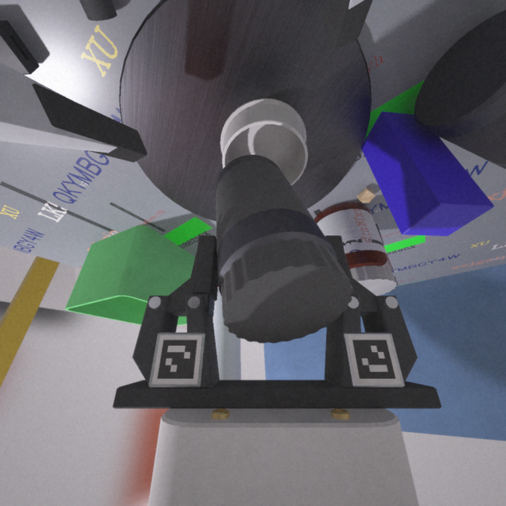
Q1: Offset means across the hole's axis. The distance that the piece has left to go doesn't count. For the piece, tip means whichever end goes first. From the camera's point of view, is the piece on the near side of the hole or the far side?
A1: The far side.
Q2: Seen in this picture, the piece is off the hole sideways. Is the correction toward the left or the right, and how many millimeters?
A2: Toward the right, 11 mm
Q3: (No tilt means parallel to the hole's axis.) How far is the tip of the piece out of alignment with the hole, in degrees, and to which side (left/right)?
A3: 7.8 degrees, left
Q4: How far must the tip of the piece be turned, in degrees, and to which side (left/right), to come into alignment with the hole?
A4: 7.8 degrees, right
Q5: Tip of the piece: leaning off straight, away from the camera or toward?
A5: Away
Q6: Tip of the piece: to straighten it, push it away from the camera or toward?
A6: Toward
